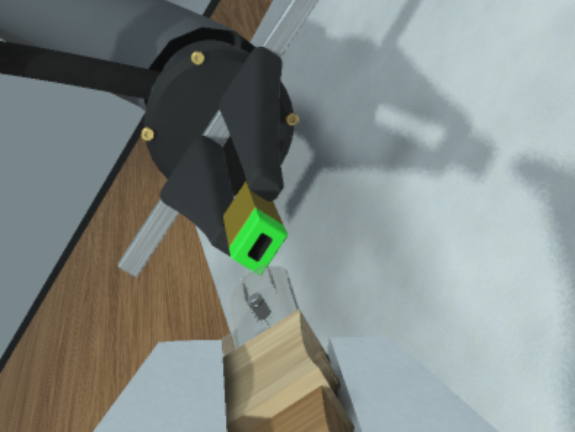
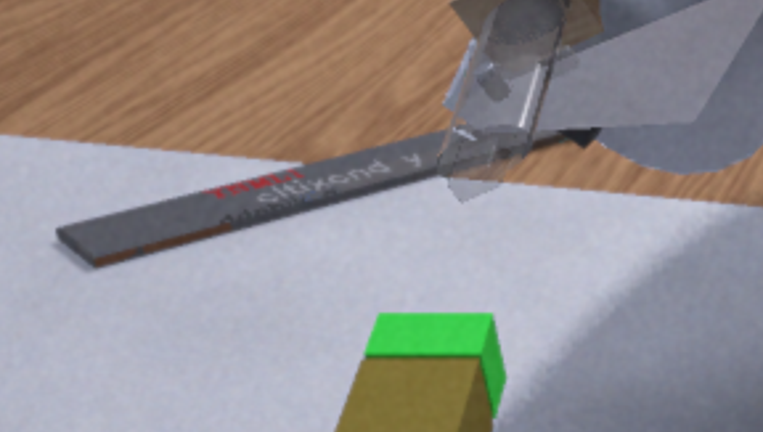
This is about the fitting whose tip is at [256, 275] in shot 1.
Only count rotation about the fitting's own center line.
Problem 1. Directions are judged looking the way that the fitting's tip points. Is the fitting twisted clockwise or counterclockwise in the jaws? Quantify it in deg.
counterclockwise, 32 deg
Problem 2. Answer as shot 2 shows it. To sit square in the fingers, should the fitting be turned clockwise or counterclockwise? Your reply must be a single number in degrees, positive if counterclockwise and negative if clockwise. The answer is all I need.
32
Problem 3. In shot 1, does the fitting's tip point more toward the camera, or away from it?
away
